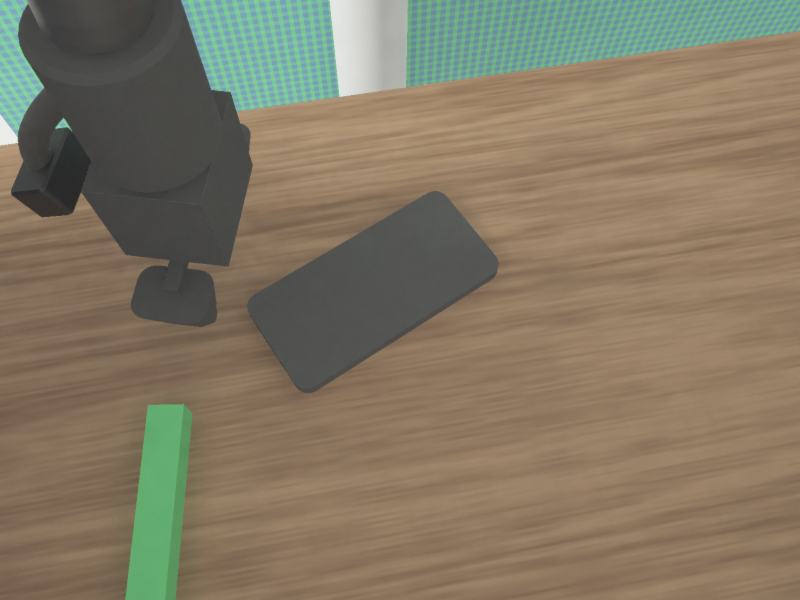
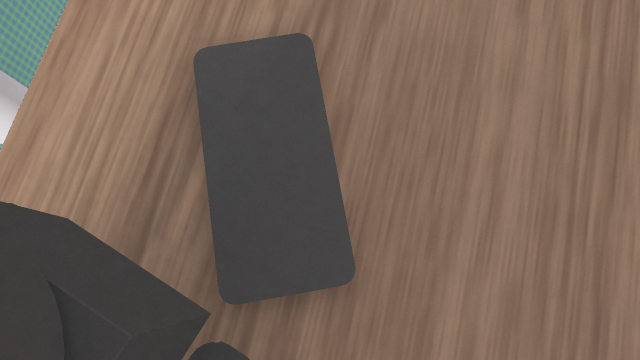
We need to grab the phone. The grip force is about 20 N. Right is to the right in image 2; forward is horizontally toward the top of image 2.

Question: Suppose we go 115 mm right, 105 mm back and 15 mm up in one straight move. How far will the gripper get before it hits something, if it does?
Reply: About 55 mm
